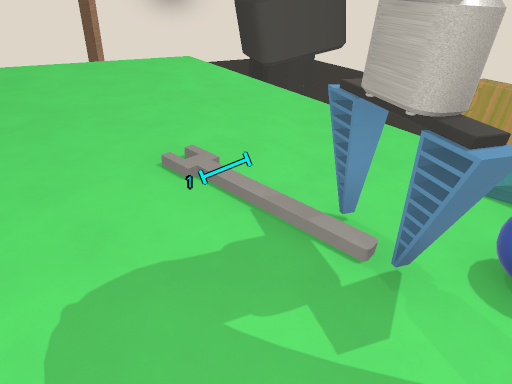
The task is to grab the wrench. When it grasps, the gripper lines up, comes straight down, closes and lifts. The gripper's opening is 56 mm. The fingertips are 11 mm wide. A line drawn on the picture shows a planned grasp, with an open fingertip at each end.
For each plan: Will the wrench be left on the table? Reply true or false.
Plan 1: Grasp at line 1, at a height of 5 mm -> false
